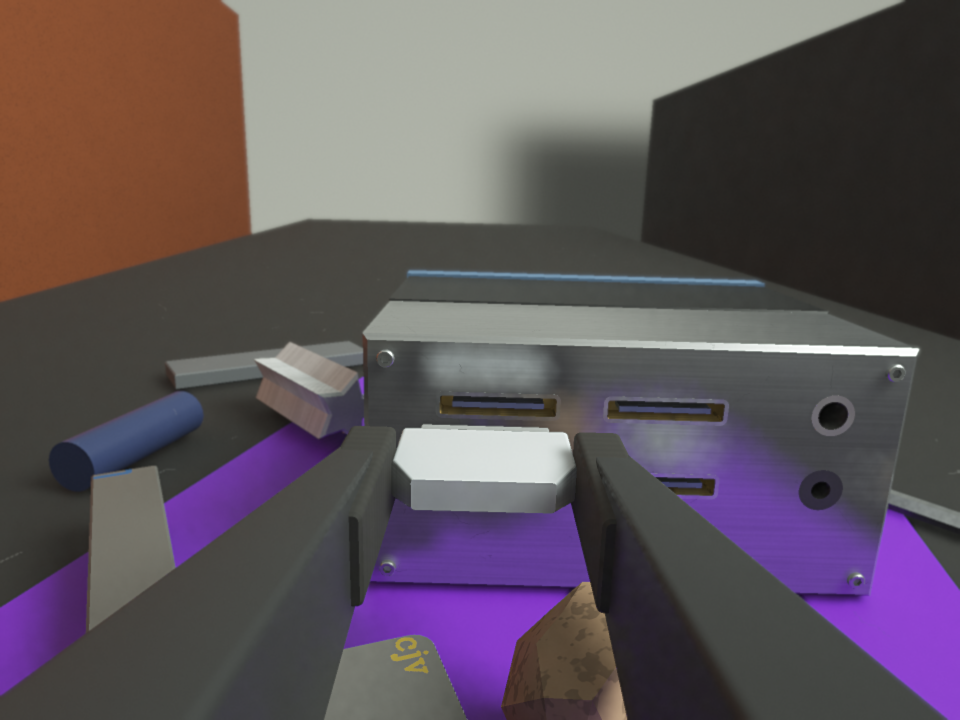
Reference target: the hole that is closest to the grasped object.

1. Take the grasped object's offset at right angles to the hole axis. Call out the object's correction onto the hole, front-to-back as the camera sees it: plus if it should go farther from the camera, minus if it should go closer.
-1.3 mm
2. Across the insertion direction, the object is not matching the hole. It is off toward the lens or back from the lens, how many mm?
Back from the lens, 1.3 mm.
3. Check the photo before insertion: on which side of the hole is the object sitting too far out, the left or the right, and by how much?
The left, 2.9 mm
